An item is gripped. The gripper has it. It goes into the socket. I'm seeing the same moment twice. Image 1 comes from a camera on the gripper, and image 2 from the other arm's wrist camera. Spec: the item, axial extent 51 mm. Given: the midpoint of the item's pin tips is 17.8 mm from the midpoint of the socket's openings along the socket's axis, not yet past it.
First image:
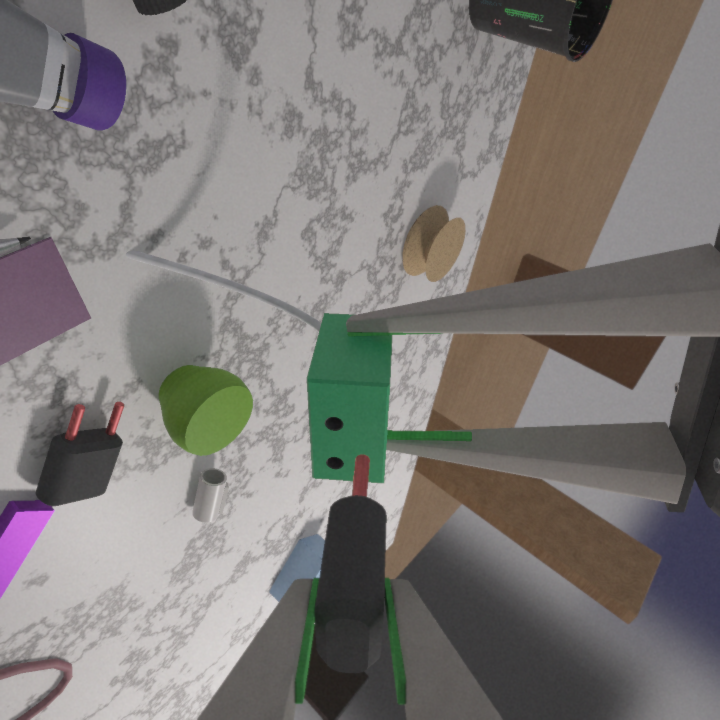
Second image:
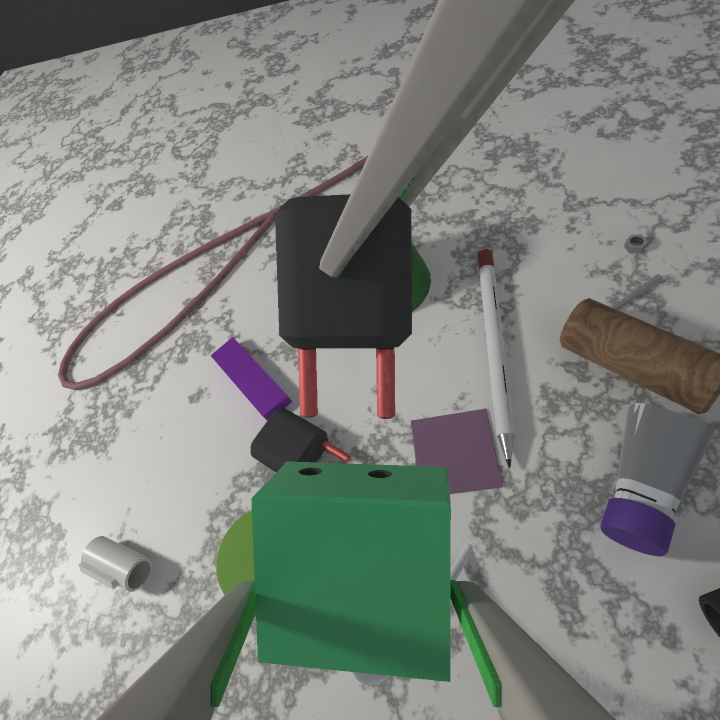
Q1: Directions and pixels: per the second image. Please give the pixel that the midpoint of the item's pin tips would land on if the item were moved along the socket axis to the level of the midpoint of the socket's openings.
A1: (348, 487)
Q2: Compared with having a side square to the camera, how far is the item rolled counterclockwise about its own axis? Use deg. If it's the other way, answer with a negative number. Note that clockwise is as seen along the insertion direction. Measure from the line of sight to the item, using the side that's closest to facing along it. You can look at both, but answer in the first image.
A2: 2
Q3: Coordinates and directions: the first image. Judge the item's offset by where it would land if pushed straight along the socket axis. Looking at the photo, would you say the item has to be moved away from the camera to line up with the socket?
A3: Yes
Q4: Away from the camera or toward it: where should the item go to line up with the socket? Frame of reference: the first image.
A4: Away from it
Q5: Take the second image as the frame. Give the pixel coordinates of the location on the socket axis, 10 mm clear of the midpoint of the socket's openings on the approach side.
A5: (344, 436)
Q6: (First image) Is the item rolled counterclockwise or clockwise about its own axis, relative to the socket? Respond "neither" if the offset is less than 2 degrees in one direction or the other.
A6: neither
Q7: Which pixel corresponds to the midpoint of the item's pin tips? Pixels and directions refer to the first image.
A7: (362, 479)
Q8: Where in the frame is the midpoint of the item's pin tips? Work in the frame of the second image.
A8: (347, 416)
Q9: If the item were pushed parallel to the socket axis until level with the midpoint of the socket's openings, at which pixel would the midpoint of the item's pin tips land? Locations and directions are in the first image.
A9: (366, 440)
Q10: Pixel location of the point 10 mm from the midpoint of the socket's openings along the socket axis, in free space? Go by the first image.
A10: (331, 465)
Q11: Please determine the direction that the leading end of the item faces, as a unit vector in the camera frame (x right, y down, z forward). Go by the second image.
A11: [0.02, 0.99, 0.11]
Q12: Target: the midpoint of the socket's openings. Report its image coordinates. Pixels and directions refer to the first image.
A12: (334, 444)
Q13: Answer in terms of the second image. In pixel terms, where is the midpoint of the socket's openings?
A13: (344, 472)
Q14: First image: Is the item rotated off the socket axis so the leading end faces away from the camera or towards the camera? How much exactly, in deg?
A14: 0 degrees
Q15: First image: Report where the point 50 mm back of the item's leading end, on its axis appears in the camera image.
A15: (347, 642)
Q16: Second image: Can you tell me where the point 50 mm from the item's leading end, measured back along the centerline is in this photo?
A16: (342, 204)
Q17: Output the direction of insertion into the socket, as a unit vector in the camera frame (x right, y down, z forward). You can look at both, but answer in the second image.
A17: [0.02, 0.99, 0.11]
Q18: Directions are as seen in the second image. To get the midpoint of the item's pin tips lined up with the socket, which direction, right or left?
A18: left
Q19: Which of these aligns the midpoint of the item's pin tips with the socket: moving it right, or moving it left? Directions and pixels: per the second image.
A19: left
